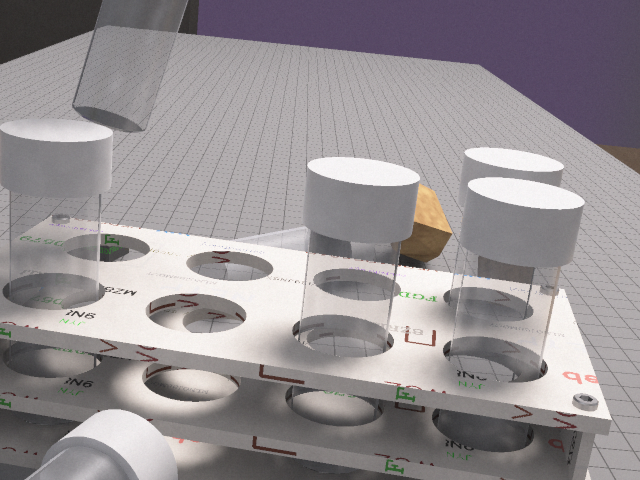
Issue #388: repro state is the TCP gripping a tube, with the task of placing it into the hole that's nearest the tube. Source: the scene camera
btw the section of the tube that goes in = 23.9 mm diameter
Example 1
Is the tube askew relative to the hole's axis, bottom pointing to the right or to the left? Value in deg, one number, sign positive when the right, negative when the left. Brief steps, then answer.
Bottom at (108, 119)
30 mm back along its center line: (137, 27)
If it were straight, that would be at (112, 21)
The difference has a component of 25.3 px to the right
At about 3.37 px/mm, that's 25.3 / 3.37 = 7.5 mm
Its tail end leans asin(7.5 / 30) = 14° that way, so its bottom points to the left
Answer: -14

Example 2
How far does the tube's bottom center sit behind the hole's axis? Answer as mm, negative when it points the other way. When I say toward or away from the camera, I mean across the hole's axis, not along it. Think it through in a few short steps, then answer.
Bottom at (108, 119), hole at (106, 247)
Gap along the axis ≈ 40.1 mm
Pushed straight in, it lands at (104, 240)
Its miss has a component of 6.4 px away from the viewer
Scale that way ≈ 1.0 px/mm
Offset = 6.4 / 1.0 = 6.4 mm
Answer: +6.4

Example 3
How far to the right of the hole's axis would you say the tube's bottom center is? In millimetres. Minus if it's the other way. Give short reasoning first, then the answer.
Bottom at (108, 119), hole at (106, 247)
Gap along the axis ≈ 40.1 mm
Pushed straight in, it lands at (104, 240)
Its miss has a component of 2.1 px to the left
Scale that way ≈ 3.16 px/mm
Offset = 2.1 / 3.16 = 0.7 mm
Answer: -0.7

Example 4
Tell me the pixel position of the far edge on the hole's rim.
(107, 233)

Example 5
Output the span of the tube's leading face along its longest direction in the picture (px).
70

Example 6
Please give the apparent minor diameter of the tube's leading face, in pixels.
16

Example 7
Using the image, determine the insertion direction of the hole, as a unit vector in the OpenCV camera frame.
[-0.10, 0.94, 0.31]
